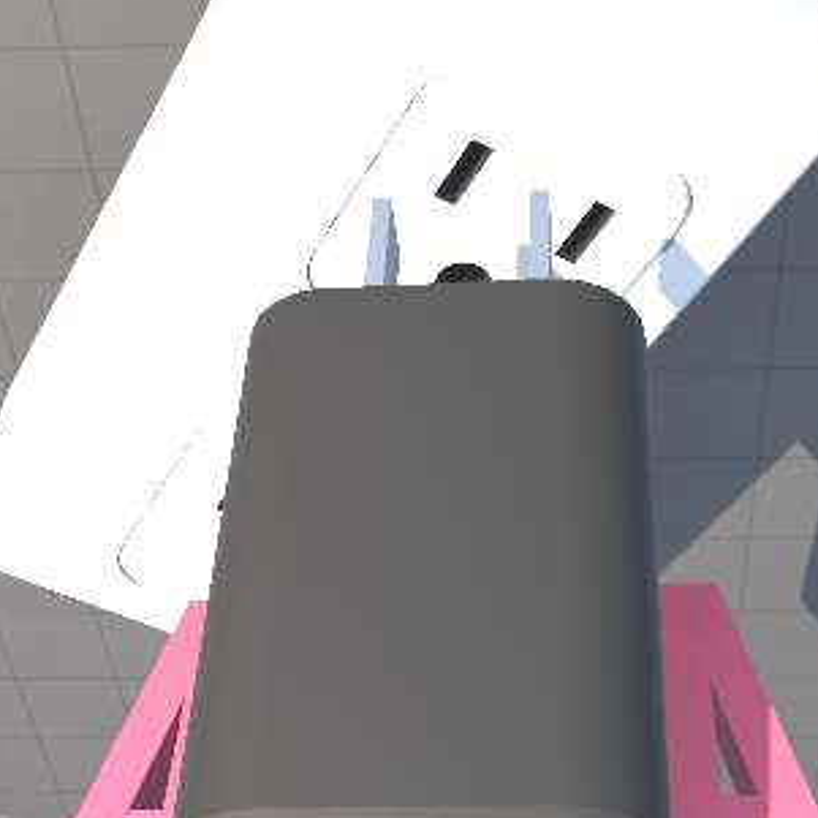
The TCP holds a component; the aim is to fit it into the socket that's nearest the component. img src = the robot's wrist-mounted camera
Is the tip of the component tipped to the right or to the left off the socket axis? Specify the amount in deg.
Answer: 0 deg
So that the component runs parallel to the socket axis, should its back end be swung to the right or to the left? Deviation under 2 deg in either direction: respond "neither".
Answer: neither
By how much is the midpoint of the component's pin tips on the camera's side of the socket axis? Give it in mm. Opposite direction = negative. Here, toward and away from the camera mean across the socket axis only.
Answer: +5.9
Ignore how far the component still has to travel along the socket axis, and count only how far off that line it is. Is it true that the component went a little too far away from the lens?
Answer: No
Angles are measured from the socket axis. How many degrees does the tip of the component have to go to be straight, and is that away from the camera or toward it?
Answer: 5°, away from the camera
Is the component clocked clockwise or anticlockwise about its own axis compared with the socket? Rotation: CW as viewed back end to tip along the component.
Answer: anticlockwise
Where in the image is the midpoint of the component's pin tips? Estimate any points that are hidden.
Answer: (469,265)
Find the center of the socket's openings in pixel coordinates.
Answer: (495,242)
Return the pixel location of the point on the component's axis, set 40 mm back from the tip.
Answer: (451,672)
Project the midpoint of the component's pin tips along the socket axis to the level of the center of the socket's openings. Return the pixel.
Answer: (473,188)
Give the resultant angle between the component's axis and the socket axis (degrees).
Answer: 5 deg
